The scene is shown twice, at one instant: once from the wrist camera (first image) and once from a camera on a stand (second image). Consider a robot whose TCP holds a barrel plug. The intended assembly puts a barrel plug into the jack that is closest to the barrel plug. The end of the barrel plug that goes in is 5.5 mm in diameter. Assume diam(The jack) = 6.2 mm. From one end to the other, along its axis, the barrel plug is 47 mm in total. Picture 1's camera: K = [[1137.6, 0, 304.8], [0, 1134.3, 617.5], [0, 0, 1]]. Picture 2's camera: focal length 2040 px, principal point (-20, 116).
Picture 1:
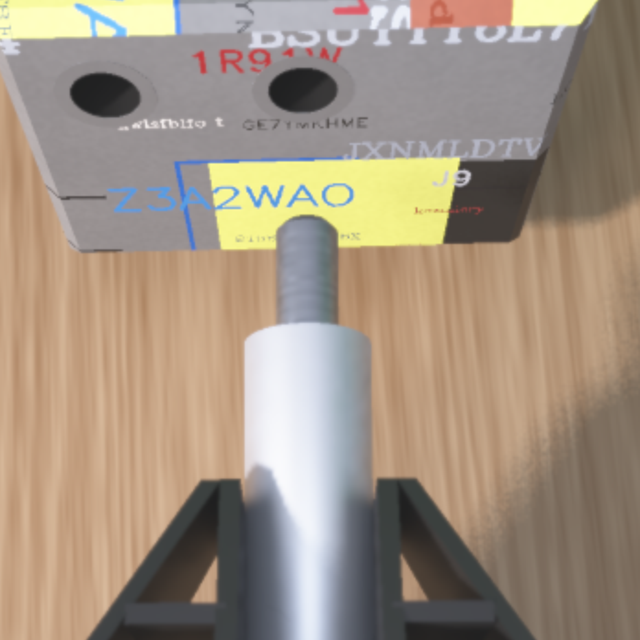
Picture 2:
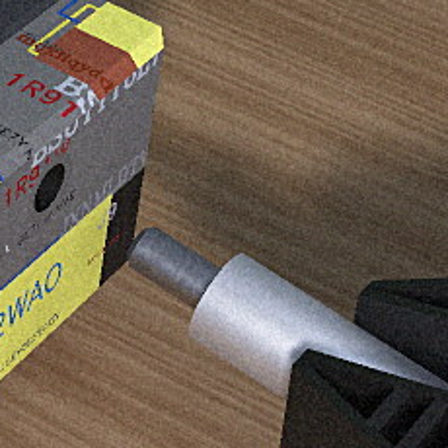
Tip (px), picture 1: (306, 224)
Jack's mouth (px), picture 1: (303, 90)
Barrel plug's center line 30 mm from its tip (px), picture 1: (309, 561)
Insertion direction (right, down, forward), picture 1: [-0.02, -0.98, 0.20]
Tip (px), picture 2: (137, 243)
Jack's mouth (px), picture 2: (49, 187)
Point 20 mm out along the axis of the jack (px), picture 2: (196, 264)
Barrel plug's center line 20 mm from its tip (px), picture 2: (285, 339)
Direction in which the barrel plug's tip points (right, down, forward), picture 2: [-0.78, -0.50, 0.37]
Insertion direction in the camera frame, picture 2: [-0.80, -0.41, 0.43]
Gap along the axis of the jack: 12.3 mm
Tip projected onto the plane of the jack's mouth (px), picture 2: (48, 196)
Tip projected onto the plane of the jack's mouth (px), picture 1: (303, 100)

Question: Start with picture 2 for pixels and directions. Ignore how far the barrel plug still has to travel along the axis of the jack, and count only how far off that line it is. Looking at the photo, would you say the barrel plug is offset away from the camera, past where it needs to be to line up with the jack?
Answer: Yes

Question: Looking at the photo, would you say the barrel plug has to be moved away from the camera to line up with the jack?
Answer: No

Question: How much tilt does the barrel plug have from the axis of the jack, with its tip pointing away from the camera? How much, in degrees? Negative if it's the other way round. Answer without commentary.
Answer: -3.7

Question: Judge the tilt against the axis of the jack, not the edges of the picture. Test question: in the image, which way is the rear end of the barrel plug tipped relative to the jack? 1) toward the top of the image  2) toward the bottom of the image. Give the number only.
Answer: 2

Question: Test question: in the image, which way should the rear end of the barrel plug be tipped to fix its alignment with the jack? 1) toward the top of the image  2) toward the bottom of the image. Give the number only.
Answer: 1
